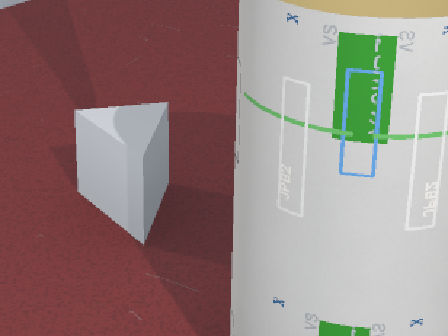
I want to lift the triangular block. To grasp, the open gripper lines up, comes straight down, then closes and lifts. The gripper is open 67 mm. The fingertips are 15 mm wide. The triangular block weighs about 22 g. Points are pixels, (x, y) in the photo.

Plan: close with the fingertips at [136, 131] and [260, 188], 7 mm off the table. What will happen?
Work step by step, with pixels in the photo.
Way in: clear.
Between the pads: nothing. They close 5 mm to the side of it.
Answer: The fingers miss it, and close on air.
